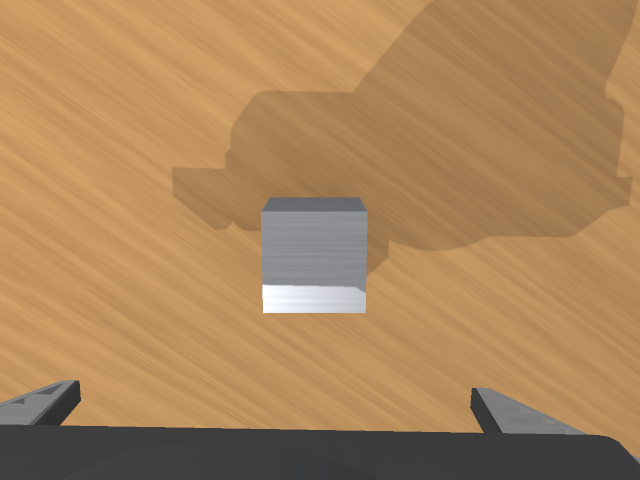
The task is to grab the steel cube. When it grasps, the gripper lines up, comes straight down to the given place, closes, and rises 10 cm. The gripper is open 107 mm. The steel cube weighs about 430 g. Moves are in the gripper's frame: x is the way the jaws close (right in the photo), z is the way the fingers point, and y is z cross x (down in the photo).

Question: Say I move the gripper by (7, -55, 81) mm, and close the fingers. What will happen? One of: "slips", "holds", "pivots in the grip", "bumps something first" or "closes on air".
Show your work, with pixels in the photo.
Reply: Open fingertips: (175, 166) and (444, 172)
Their height above the table: 11 mm
Way in: clear.
Between the pads: nothing. They close 9 mm to the side of it.
Answer: closes on air

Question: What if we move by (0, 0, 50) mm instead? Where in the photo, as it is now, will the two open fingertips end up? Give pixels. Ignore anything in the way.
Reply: (139, 325) and (433, 330)

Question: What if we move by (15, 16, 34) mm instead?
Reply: (169, 388) and (483, 393)

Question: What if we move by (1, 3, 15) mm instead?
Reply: (105, 376) and (459, 382)

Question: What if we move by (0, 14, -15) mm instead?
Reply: (60, 467) and (482, 475)

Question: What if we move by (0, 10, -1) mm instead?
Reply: (81, 426) and (468, 433)

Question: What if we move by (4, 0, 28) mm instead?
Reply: (129, 350) and (459, 356)

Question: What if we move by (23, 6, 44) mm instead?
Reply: (199, 347) and (500, 353)
